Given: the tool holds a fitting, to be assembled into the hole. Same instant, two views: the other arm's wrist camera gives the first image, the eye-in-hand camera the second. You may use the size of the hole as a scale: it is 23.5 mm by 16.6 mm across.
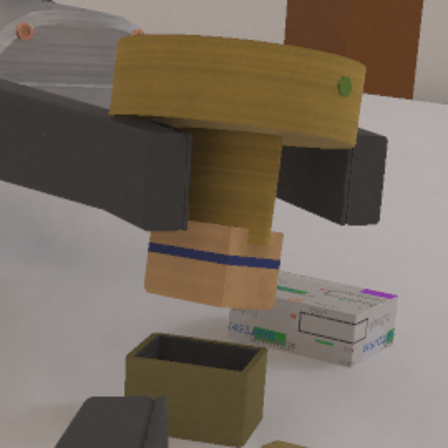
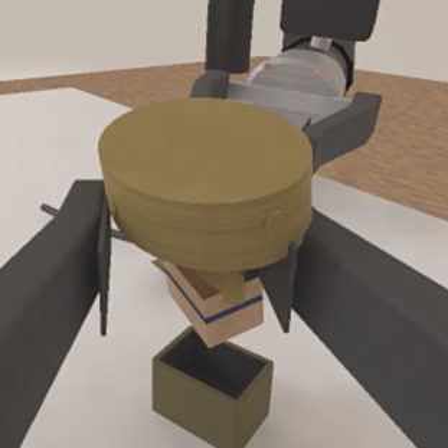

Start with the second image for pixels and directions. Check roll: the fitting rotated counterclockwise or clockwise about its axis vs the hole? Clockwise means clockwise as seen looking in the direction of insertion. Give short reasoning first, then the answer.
Across its bottom, its midline runs from (188, 320) to (238, 299)
Matched to the hole, that would run from (198, 328) to (228, 292)
So it's rolled about 29° clockwise
Answer: Clockwise

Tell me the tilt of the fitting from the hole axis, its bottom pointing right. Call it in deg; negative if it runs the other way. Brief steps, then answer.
Bottom at (214, 309)
50 mm back along its center line: (197, 146)
If it were straight, that would be at (222, 133)
The difference has a component of 24.0 px left
At about 4.28 px/mm, that's 24.0 / 4.28 = 5.6 mm
Its back end leans asin(5.6 / 50) = 6° that way, so its bottom points right
Answer: +6

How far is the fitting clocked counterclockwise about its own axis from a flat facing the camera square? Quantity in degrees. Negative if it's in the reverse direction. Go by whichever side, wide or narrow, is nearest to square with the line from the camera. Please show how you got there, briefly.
Across its bottom, its midline runs from (188, 320) to (238, 299)
Square to the camera, that would run from (185, 311) to (242, 307)
So it's rolled about 26° counterclockwise
Answer: +26

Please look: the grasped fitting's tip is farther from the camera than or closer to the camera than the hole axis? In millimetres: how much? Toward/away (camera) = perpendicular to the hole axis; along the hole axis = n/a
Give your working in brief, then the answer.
The second image: bottom at (214, 309), hole at (212, 361)
The first image: bottom at (208, 301), hole at (198, 352)
Let g be the gap along the axis, d the offset away from the second image's camera, and s the offset to the right in the second image
s ≈ -0.3 mm
In the second image it looks 13.3 mm out along the axis: 0.78 g + 0.63 d = 13.3
In the first image it looks 11.1 mm out along the axis: 0.95 g - 0.3 d - 0.07 s = 11.1
Solving: g = 13.2 mm, d = 4.8 mm
Answer: Farther, 4.8 mm

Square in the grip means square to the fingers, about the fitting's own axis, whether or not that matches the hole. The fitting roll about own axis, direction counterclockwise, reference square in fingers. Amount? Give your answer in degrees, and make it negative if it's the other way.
+22

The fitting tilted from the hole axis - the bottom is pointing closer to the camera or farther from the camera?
Farther

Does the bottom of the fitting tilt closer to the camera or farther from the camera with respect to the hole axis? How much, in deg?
Farther, 10 degrees
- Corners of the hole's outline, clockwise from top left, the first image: (135, 355), (159, 335), (258, 349), (240, 370)
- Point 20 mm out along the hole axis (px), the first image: (203, 264)
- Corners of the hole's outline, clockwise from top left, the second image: (160, 359), (192, 329), (265, 363), (236, 398)
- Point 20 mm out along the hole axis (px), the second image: (215, 298)
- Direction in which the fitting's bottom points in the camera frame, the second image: [0.14, 0.87, 0.47]
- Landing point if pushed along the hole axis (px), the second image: (212, 349)
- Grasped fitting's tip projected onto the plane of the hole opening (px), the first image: (204, 359)
